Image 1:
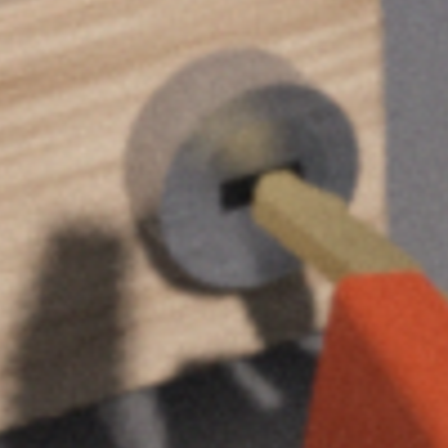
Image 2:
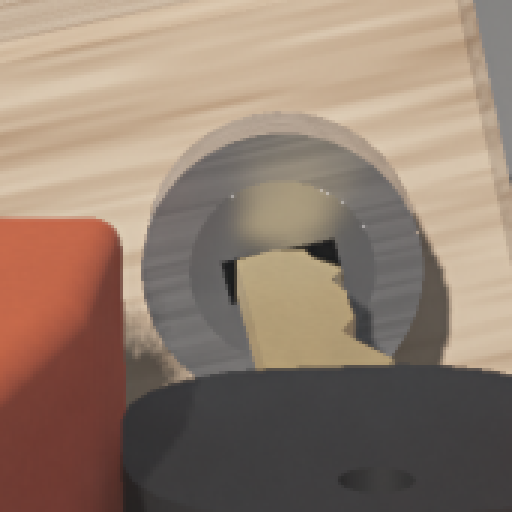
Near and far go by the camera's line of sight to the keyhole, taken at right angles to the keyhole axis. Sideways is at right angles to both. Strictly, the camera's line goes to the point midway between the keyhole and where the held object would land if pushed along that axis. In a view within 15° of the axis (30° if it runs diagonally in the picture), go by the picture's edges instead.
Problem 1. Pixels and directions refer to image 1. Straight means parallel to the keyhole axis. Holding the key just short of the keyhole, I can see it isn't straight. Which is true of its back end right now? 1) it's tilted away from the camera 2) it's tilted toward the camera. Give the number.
1

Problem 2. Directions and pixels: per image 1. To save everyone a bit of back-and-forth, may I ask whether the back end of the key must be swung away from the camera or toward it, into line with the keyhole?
Toward

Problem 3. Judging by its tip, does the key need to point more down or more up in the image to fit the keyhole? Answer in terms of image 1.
up

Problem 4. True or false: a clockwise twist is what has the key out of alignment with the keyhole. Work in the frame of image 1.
True

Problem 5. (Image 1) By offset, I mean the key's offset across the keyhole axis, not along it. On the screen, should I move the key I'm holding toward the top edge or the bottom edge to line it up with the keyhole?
bottom

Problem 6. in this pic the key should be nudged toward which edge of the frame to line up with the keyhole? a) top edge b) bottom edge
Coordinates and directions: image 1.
b

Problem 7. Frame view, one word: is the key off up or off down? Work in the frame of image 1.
up
